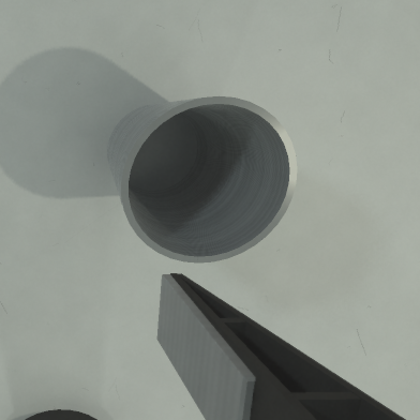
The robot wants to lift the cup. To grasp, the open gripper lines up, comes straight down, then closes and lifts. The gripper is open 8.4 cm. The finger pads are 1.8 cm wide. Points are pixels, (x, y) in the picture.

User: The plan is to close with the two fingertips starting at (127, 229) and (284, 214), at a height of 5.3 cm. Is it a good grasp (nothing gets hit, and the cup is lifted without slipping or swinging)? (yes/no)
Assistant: no
